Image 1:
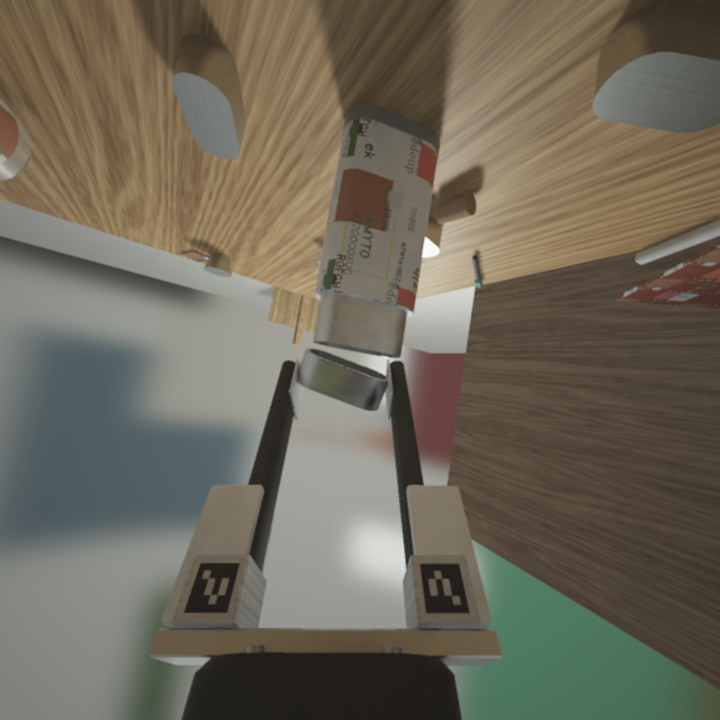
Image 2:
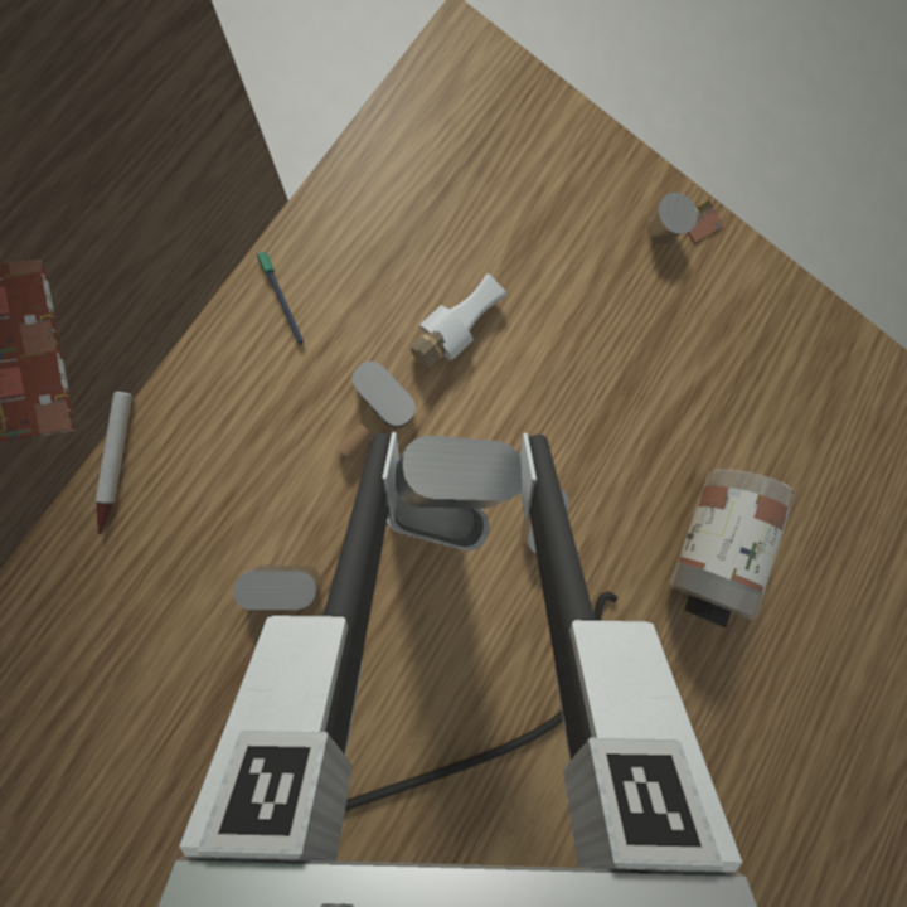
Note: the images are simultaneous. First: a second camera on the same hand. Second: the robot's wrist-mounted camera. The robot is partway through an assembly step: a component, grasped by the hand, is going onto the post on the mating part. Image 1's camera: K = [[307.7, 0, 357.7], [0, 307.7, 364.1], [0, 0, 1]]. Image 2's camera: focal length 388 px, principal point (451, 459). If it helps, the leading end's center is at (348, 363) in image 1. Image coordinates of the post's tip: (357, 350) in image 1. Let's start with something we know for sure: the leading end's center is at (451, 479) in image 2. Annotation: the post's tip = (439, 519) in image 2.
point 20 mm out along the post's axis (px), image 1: (350, 390)
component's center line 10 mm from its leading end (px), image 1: (342, 380)
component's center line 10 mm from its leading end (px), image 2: (460, 473)
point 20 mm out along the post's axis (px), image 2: (445, 525)
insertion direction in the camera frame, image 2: [-0.14, 0.05, 0.99]
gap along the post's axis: 6.3 mm
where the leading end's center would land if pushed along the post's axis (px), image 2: (449, 479)
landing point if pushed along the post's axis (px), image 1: (350, 352)
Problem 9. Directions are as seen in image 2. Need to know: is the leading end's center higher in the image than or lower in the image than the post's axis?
higher
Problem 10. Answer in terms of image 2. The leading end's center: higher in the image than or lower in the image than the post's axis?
higher
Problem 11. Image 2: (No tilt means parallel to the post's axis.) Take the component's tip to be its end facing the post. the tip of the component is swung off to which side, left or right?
left
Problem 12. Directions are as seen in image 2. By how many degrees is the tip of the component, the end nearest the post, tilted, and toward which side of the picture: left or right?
12° to the left
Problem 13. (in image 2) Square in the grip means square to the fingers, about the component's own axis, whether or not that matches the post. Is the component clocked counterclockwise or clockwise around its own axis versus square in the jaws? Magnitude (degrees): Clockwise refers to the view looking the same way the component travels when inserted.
counterclockwise, 3 degrees
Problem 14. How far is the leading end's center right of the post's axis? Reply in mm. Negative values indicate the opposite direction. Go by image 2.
4.3
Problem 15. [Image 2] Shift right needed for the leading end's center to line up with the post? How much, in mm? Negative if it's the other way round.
-4.3
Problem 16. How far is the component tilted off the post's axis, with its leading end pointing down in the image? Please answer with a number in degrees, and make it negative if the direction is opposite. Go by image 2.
14
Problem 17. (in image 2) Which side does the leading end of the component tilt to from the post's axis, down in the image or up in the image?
down
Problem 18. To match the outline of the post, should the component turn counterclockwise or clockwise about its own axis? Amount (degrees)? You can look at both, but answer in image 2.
clockwise, 15 degrees
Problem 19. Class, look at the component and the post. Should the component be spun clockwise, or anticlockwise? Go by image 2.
clockwise
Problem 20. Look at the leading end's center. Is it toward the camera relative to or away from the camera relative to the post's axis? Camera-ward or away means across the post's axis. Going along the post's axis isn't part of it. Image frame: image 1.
away
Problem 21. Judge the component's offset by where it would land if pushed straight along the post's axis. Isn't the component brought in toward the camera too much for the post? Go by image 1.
No
